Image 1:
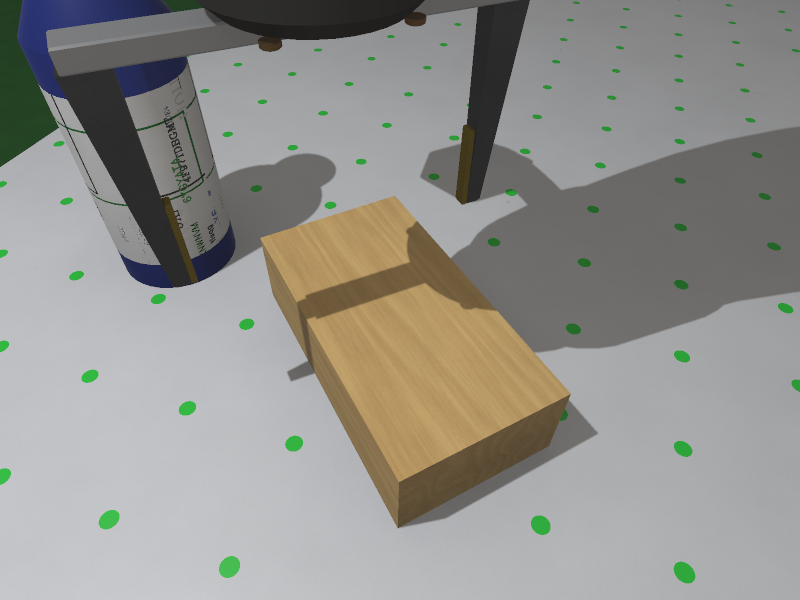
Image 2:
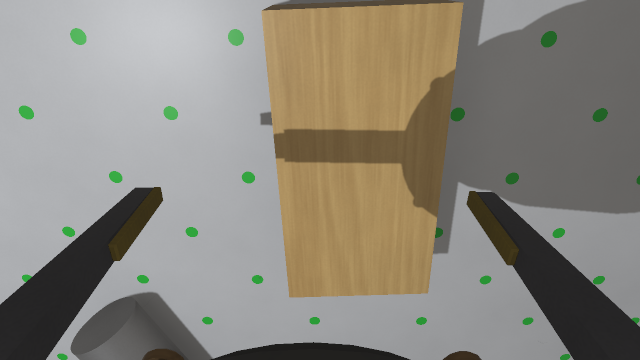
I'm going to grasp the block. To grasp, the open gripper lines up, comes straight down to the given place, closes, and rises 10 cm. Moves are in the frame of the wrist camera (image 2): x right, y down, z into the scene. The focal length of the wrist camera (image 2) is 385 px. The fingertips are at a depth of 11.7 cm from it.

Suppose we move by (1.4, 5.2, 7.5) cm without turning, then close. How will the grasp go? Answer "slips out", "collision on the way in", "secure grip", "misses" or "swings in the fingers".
misses

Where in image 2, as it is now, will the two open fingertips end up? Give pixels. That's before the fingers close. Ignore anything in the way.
(252, 291) and (438, 293)

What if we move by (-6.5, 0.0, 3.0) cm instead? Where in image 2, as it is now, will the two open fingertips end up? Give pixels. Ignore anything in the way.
(23, 190) and (267, 193)

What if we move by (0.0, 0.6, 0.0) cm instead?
(162, 212) and (467, 216)

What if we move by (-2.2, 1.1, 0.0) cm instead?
(89, 228) and (394, 232)

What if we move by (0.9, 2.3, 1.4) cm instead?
(205, 258) and (478, 261)

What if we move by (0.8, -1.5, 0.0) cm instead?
(189, 142) and (493, 147)

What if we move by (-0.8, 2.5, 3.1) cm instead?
(175, 254) and (415, 257)

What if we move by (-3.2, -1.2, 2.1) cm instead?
(98, 157) and (356, 160)
